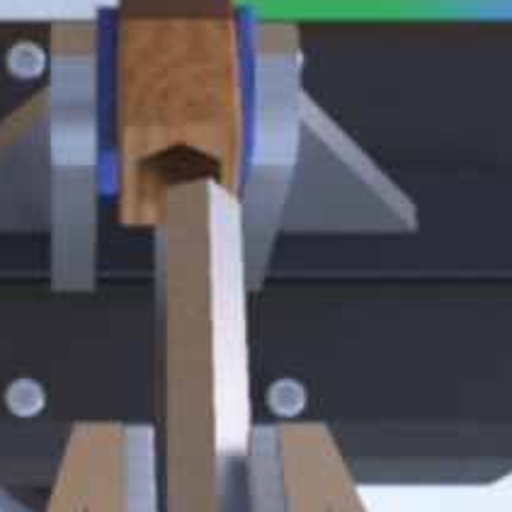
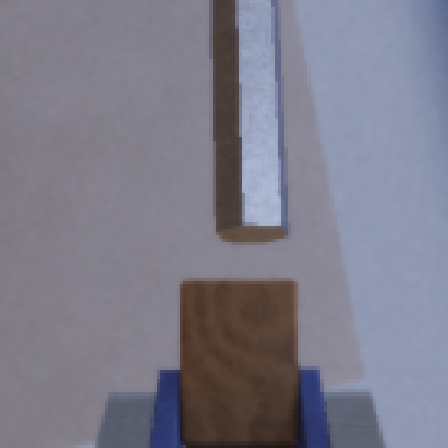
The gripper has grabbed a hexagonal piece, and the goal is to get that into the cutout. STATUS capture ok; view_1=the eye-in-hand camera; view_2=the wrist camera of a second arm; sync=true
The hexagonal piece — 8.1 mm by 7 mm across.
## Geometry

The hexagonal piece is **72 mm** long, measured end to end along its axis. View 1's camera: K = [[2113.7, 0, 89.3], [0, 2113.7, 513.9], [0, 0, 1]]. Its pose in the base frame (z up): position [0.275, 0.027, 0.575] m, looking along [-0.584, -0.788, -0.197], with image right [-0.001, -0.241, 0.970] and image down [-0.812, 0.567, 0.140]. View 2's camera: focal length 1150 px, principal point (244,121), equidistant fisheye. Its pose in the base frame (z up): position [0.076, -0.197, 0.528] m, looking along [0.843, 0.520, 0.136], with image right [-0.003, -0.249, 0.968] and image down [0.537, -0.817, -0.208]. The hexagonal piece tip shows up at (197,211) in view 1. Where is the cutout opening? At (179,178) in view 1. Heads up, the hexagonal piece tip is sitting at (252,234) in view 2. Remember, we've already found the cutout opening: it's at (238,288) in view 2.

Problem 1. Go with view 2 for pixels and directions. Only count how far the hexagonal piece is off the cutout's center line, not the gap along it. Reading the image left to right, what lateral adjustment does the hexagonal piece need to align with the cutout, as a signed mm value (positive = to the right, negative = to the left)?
-1 mm
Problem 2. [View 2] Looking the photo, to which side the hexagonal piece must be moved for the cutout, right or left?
Left
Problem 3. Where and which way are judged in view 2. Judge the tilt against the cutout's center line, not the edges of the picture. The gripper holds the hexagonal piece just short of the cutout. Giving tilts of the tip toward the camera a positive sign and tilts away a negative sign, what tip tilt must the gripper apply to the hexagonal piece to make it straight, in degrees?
-5°
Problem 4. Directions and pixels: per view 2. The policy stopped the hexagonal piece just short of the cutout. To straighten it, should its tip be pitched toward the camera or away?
Its tip should be pitched away from the camera.
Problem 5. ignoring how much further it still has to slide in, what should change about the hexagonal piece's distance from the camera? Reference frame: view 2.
make it closer
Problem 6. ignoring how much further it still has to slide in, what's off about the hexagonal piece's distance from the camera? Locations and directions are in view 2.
it's too far
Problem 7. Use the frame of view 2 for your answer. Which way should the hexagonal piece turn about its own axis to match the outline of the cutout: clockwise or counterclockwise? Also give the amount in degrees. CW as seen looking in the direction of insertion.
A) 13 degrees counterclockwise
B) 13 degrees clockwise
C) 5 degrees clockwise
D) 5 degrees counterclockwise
A
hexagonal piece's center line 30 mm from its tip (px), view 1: (201,438)
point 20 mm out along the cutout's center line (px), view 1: (185,331)
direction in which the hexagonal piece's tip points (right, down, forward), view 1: [0.02, -0.73, 0.69]
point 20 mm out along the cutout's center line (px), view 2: (237,101)
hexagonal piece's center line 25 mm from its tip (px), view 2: (245,19)
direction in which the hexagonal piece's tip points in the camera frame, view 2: [0.03, 0.93, -0.37]
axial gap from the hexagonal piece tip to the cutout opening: 6 mm
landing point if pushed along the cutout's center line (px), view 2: (253,290)
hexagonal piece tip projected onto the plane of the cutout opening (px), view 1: (195,168)
